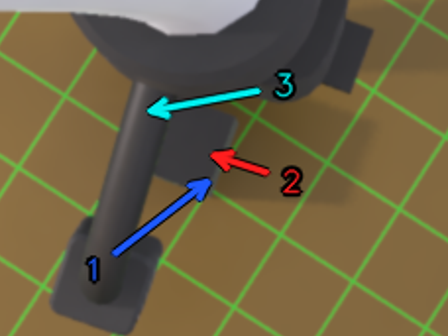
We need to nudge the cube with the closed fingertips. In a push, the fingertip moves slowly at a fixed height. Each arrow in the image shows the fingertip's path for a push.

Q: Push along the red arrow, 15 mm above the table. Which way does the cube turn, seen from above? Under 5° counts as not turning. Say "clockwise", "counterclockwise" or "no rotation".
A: no rotation
